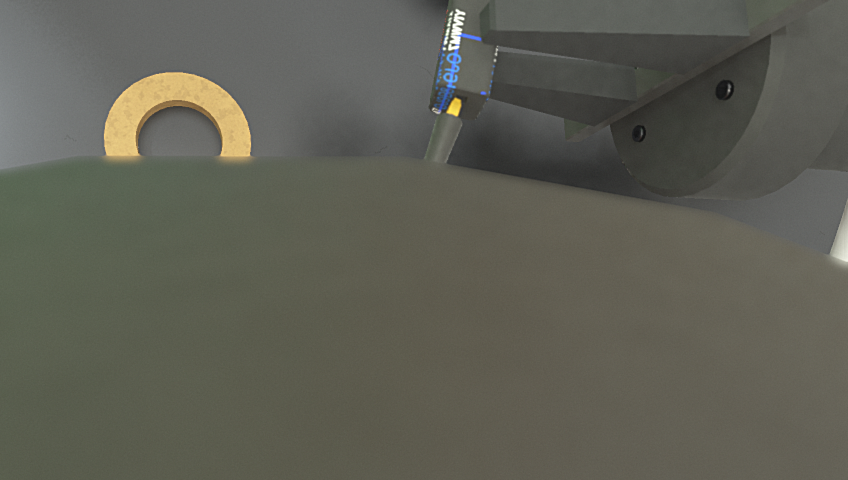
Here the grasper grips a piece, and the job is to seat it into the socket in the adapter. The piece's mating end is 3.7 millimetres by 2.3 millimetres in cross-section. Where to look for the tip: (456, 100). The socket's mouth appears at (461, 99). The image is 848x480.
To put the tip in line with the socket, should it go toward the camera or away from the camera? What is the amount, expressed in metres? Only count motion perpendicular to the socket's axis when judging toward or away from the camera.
toward, 0.001 m
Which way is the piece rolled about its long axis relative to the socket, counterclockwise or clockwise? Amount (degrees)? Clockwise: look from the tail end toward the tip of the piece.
Can't tell exactly from this view: probably between 23° clockwise and 8° counterclockwise. I'd look again from closer, or from another side.
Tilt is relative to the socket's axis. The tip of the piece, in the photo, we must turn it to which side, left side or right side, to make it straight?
left
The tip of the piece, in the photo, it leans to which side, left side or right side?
right
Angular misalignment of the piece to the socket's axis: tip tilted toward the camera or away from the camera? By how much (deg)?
away, 1°
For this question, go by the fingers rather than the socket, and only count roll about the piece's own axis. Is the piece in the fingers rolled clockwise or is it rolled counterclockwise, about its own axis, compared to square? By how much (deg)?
Hard to tell from this view: probably between 15° clockwise and 16° counterclockwise. I'd look again from closer, or from another side.
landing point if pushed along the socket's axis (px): (457, 99)
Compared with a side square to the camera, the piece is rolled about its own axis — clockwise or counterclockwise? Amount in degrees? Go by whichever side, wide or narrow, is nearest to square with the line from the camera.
Hard to tell from this view: probably between 22° clockwise and 8° counterclockwise. A closer look or another angle would help.
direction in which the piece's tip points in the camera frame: [0.33, -0.92, 0.20]
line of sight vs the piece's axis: 66°
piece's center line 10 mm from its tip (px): (443, 138)
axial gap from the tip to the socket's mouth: 0.000 m
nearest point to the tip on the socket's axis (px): (460, 100)
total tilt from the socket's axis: 9°
